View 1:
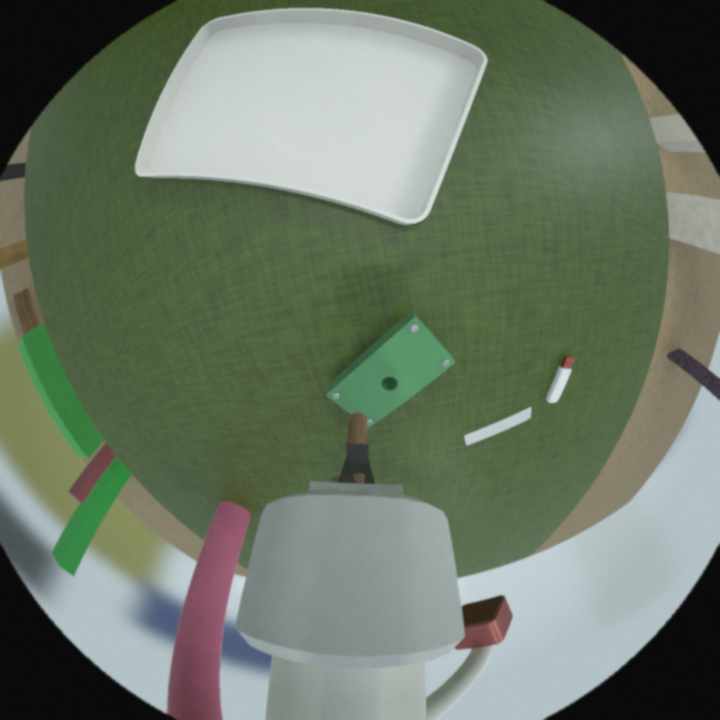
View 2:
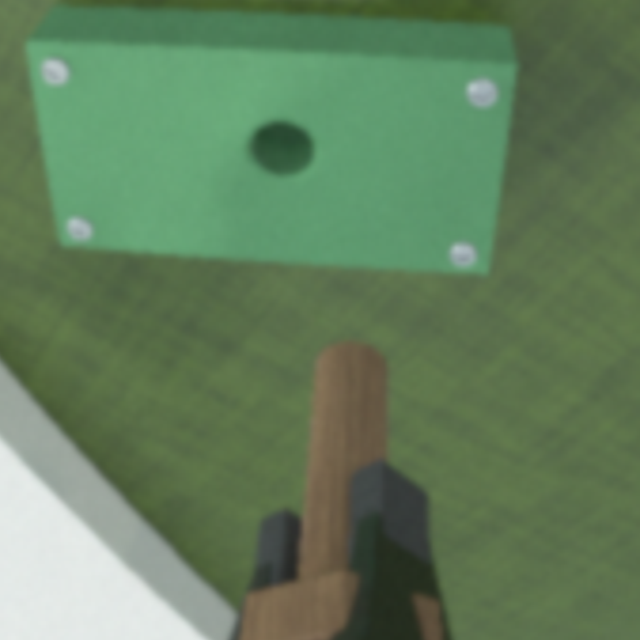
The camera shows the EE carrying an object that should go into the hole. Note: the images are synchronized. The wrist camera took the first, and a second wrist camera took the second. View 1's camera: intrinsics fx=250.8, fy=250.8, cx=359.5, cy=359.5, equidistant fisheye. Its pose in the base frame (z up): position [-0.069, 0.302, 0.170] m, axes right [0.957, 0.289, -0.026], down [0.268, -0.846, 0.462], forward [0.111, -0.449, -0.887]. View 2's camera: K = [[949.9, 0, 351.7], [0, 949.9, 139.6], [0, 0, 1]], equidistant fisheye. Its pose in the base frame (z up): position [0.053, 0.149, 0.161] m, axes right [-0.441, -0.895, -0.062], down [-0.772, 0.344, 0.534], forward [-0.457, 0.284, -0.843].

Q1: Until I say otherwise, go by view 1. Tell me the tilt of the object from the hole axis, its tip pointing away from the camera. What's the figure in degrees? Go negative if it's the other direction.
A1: -3
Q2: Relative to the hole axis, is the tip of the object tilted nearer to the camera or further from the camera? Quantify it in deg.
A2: Nearer, 3 degrees
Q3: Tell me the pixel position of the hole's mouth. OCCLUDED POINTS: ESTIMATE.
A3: [389, 384]
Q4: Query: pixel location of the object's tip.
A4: [357, 419]
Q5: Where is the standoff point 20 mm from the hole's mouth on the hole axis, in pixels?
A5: [391, 400]
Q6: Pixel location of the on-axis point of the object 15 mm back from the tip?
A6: [356, 437]
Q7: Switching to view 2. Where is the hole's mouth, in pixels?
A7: [282, 151]
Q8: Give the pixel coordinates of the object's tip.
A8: [351, 367]
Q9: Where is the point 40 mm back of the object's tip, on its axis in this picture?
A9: [343, 574]
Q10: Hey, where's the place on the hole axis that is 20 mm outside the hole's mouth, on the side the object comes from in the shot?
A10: [267, 217]
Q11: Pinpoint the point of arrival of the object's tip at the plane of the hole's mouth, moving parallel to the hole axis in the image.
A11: [364, 222]
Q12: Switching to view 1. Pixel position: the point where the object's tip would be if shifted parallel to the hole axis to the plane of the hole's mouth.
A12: [359, 384]
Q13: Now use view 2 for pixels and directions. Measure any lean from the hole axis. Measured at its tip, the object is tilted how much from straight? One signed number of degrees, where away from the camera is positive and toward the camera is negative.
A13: +2°
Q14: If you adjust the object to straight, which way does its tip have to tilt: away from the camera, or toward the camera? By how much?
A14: Toward the camera, 2 degrees
